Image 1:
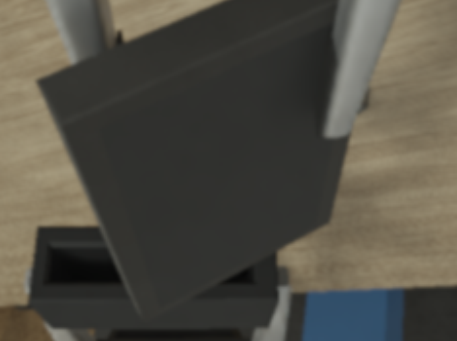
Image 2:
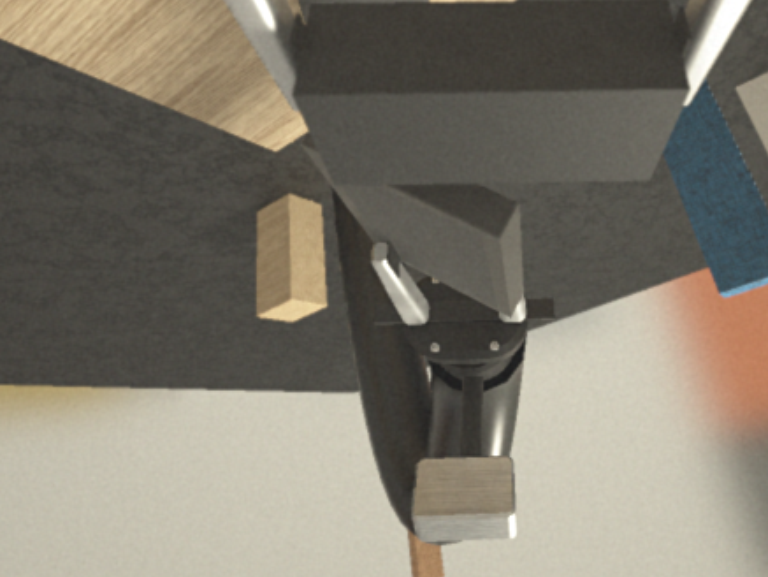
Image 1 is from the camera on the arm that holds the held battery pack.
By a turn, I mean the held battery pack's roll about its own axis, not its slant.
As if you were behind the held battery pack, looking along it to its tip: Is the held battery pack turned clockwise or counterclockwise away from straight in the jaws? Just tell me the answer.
Counterclockwise

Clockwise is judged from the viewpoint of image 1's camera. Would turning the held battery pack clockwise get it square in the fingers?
Yes

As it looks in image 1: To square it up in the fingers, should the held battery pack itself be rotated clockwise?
Yes

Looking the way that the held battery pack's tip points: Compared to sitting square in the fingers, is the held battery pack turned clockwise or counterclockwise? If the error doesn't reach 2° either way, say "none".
Counterclockwise
